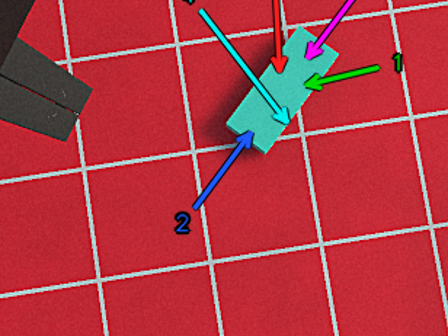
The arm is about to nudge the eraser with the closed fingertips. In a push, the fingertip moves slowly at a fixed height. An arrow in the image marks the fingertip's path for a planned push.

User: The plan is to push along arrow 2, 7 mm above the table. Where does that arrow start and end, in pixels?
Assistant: From [195, 207] to [250, 133]

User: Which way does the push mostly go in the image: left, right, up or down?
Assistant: up

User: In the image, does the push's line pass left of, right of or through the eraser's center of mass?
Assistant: Through it

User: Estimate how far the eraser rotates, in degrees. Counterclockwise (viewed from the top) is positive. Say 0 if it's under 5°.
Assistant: 0
